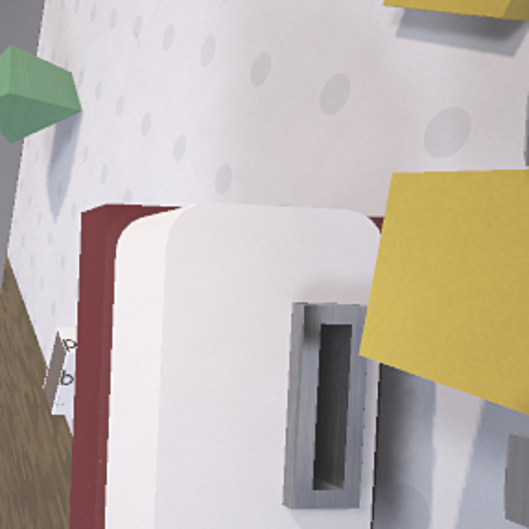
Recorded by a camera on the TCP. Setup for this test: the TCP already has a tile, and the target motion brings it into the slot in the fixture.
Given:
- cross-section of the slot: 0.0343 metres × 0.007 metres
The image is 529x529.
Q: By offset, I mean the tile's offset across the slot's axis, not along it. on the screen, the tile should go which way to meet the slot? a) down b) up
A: a
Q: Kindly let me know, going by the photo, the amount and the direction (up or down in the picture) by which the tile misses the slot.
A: Up, 28.6 mm
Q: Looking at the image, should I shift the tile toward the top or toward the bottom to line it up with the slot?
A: Shift it toward the bottom of the image.
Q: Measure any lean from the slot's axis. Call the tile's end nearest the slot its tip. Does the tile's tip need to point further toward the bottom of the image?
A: Yes
